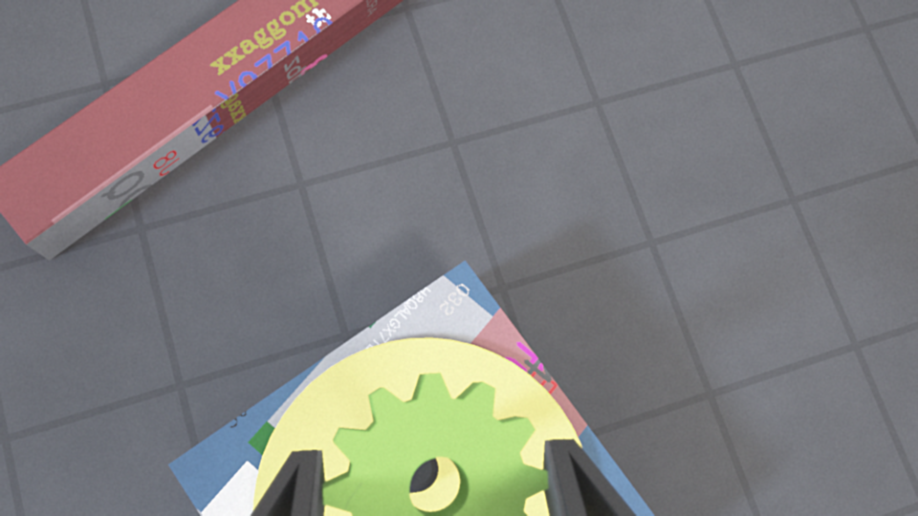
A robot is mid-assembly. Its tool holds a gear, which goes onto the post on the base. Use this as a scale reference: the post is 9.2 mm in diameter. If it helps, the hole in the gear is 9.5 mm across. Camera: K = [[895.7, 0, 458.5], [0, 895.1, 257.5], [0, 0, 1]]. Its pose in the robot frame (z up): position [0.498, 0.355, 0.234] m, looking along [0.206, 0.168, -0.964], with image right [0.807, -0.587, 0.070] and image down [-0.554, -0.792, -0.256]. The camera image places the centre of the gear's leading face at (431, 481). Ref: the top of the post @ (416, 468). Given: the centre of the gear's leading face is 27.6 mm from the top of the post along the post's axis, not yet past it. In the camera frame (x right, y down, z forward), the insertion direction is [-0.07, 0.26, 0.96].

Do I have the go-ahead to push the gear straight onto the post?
Not yet. Swing the gear's top 5 degrees left and 7 degrees up in the image, pivoting on its bottom. Shift the gear 2 mm left and 3 mm up in the image. Then push it straight on.
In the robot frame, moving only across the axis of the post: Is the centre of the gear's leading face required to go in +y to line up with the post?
Yes
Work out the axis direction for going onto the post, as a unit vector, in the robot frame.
[0.00, 0.00, -1.00]
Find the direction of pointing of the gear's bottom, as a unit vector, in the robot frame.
[-0.01, 0.15, -0.99]
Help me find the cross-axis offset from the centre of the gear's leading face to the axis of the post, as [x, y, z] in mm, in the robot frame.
[0.2, 3.5, 0.0]
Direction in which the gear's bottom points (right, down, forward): [-0.16, 0.14, 0.98]
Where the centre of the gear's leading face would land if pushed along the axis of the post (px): (425, 483)
